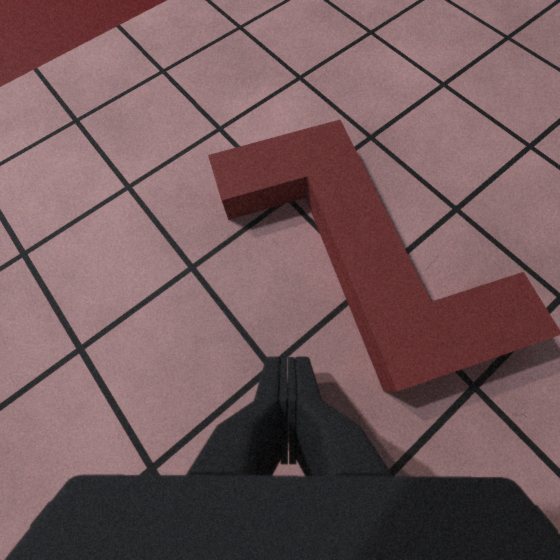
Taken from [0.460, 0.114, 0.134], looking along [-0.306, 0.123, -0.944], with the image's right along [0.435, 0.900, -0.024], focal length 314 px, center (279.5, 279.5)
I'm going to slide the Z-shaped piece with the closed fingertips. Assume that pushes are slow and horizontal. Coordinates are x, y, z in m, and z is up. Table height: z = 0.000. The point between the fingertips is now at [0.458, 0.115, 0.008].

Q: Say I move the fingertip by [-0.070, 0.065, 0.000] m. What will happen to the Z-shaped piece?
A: It slides, and turns clockwise by about 15° (seen from above).
